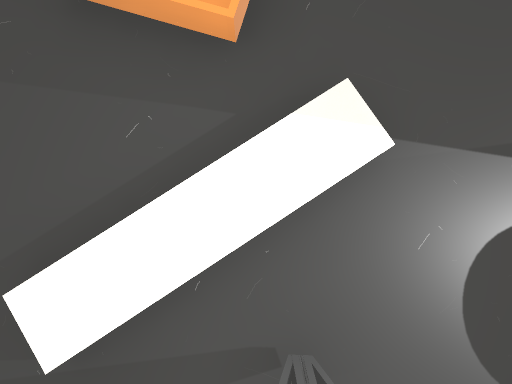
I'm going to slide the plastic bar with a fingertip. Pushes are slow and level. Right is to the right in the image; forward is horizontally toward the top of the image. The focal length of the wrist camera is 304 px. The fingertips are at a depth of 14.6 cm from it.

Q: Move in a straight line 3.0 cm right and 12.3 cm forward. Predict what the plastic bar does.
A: It slides, and turns counterclockwise by about 15° (seen from above).

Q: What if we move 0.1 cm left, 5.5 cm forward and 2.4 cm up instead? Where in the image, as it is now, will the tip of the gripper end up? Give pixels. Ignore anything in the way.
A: (304, 250)
